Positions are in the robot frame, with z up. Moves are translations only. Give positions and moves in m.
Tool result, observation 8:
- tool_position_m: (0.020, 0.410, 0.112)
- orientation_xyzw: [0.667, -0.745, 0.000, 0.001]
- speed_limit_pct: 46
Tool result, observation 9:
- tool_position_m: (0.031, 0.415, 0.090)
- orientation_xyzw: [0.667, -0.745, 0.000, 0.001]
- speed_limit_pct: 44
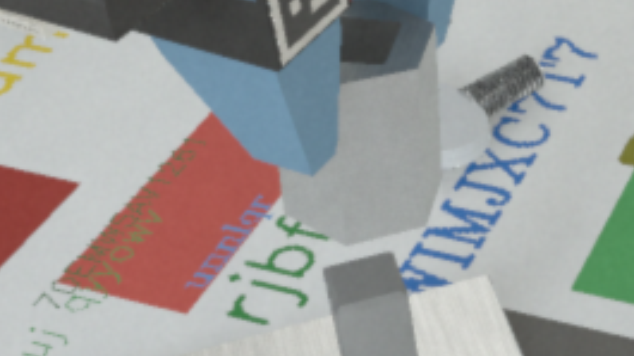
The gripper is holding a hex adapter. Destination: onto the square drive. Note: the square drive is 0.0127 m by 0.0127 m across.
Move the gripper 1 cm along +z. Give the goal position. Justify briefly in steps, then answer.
Now at (0.031, 0.415, 0.090)
Move by (0.000, 0.000, 0.010)
x: 0.031 + 0.000 = 0.031
y: 0.415 + 0.000 = 0.415
z: 0.090 + 0.010 = 0.100
Answer: (0.031, 0.415, 0.100)

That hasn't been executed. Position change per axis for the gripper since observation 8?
(0.011, 0.005, -0.022)
